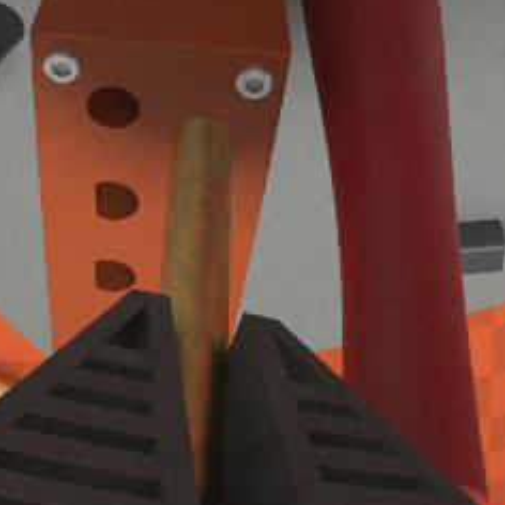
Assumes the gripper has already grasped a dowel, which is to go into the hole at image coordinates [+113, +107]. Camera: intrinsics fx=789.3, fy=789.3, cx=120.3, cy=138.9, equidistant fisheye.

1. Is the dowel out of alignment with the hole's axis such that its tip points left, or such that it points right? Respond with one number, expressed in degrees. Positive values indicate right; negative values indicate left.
0
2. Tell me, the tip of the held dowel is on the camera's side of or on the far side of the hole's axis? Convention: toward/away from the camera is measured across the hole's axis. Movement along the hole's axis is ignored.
camera's side
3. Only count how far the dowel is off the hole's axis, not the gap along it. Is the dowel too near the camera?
Yes
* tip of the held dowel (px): (201, 139)
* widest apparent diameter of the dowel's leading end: 59 px
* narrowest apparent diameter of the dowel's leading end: 44 px
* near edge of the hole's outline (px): (114, 86)
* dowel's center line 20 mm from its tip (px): (197, 236)
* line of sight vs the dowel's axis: 42°
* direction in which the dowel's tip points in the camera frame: [0.11, -0.66, 0.74]
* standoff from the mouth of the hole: 12.4 mm
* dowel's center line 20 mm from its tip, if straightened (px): (197, 236)
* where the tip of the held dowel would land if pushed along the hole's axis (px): (203, 90)
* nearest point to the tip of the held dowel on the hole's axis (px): (104, 156)
